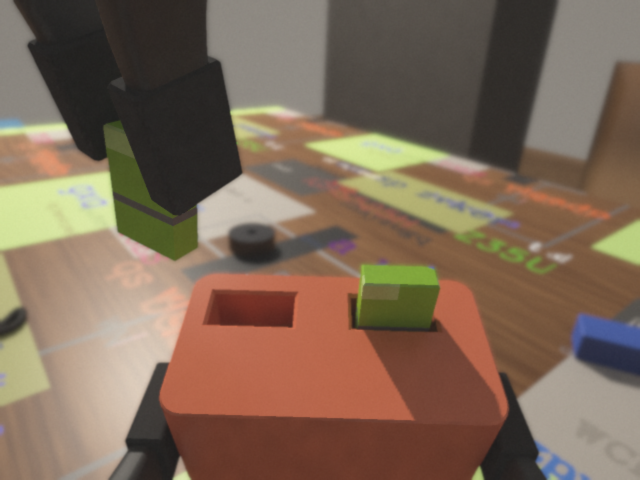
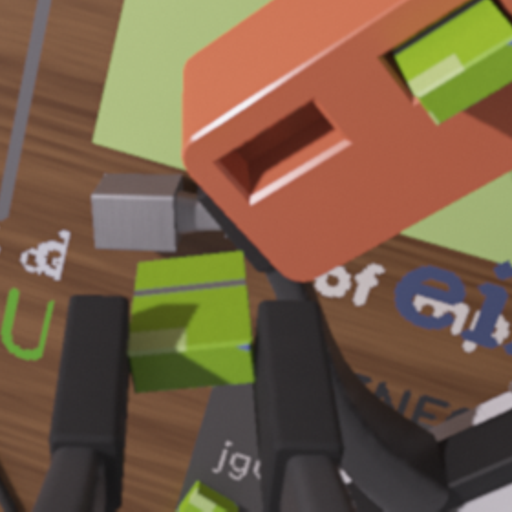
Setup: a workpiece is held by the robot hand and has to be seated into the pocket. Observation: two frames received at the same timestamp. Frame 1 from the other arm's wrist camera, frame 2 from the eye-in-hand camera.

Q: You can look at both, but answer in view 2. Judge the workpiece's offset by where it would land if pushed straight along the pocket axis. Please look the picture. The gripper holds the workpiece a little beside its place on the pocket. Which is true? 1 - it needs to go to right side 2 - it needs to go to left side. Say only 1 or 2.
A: 1
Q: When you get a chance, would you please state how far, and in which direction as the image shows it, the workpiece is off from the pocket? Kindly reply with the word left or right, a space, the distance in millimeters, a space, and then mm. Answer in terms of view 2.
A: left 14.4 mm
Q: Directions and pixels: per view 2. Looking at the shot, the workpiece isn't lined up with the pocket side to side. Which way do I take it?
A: Right
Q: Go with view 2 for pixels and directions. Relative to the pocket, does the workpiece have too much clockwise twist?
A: Yes.
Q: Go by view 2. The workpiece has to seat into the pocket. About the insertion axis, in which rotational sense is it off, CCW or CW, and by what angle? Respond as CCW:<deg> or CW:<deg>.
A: CW:29.6
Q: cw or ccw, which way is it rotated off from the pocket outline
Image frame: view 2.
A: cw
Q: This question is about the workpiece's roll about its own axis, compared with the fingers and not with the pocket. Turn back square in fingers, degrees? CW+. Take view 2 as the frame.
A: +9.6°
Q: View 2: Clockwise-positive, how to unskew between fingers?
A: +9.6°
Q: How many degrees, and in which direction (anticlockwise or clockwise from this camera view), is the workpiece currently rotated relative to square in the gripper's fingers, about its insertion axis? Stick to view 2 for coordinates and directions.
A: 9.6°, anticlockwise
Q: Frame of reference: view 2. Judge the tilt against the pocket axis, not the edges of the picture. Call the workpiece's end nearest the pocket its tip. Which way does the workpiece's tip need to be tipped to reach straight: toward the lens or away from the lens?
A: Toward the lens, by 10.2°.
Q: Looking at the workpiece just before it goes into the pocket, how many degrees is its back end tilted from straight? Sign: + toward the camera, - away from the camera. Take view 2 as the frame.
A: +10.2°
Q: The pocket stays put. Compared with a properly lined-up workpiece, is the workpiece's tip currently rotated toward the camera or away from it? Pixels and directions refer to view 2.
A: The tip is rotated 10.2° away from the camera.
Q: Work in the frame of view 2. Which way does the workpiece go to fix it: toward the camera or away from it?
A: Toward the camera, 8.1 mm.
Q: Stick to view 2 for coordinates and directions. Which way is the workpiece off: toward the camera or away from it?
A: Away from the camera, 8.1 mm.
